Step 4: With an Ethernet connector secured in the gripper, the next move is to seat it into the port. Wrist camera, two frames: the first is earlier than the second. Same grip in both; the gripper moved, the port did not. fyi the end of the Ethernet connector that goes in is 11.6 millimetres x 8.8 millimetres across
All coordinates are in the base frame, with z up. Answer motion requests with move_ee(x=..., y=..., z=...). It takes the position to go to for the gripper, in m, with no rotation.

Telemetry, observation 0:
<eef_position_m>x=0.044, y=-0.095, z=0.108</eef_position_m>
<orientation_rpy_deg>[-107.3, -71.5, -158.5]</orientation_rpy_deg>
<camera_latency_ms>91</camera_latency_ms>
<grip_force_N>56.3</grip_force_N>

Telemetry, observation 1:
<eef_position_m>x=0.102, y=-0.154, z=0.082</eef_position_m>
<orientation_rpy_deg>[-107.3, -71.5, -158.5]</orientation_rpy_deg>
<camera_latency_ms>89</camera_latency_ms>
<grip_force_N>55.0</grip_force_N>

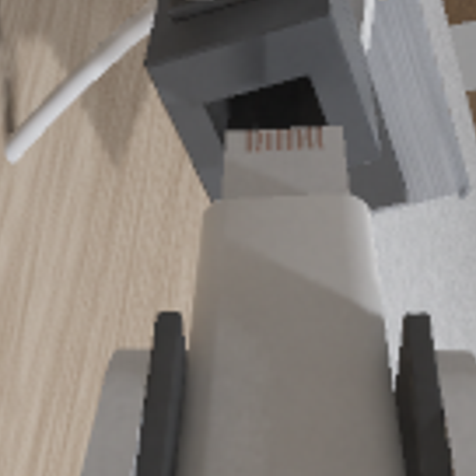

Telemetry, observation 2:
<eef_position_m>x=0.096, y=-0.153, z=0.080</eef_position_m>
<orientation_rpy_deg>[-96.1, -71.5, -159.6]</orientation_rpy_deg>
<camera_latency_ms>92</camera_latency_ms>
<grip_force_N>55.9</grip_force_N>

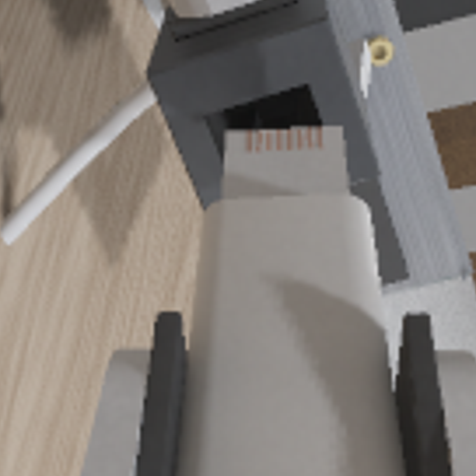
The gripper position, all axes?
x=0.096, y=-0.153, z=0.080
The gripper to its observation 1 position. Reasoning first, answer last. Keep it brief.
Now at x=0.096, y=-0.153, z=0.080
Move by x=0.006, y=-0.001, z=0.002
x: 0.096 + 0.006 = 0.102
y: -0.153 - 0.001 = -0.154
z: 0.080 + 0.002 = 0.082
Answer: move_ee(x=0.102, y=-0.154, z=0.082)
